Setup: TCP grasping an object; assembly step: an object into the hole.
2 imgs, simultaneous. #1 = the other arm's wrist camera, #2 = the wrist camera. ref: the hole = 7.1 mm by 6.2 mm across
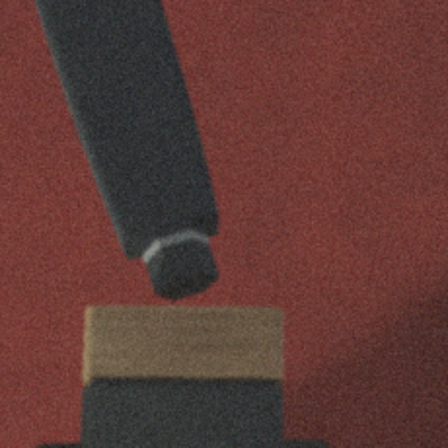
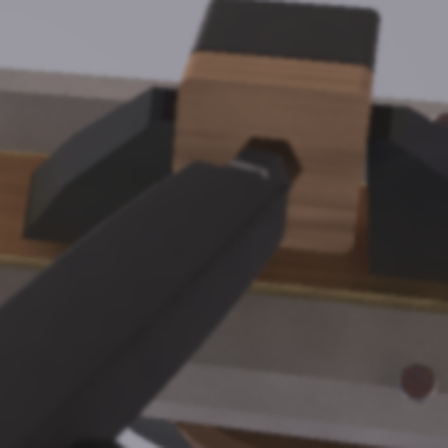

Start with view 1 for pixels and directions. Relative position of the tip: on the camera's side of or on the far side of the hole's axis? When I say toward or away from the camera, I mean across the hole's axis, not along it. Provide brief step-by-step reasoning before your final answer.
View 1: tip at (188, 287), hole at (187, 337)
View 2: tip at (261, 177), hole at (266, 166)
Let g be the gap along the axis, d the offset away from view 1's camera, and s the offset to the right in view 1
s ≈ 0.0 mm
In view 1 it looks 5.0 mm out along the axis: 0.95 g - 0.33 d = 5.0
In view 2 it looks 1.1 mm out along the axis: 0.43 g - 0.89 d - 0.14 s = 1.1
Solving: g = 5.8 mm, d = 1.6 mm
So: Far side

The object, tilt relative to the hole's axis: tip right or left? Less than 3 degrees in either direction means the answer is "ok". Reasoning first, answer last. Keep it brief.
Tip at (188, 287)
30 mm back along its center line: (107, 33)
If it were straight, that would be at (194, 23)
The difference has a component of 86.6 px left
At about 9.43 px/mm, that's 86.6 / 9.43 = 9.2 mm
Its back end leans asin(9.2 / 30) = 18° that way, so its tip points right
So: Right

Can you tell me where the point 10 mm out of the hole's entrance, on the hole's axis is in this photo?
(189, 242)

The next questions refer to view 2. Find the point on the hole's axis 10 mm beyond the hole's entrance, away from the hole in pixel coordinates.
(256, 211)

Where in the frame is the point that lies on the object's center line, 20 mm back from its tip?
(169, 265)

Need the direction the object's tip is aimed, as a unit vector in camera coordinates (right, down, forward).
[0.53, -0.43, 0.73]

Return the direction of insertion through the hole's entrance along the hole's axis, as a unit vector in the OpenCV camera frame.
[0.25, -0.49, 0.84]

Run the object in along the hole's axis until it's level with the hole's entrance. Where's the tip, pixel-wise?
(267, 152)

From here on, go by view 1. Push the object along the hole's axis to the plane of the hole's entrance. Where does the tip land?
(186, 342)
